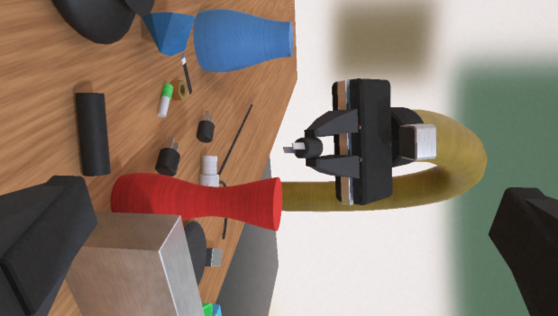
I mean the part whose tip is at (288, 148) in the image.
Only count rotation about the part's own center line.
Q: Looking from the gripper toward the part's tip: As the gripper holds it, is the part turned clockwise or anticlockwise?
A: clockwise
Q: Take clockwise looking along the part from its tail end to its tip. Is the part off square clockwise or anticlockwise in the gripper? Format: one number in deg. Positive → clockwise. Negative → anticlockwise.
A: 19
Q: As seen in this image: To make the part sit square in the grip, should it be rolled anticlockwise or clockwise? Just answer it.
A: clockwise
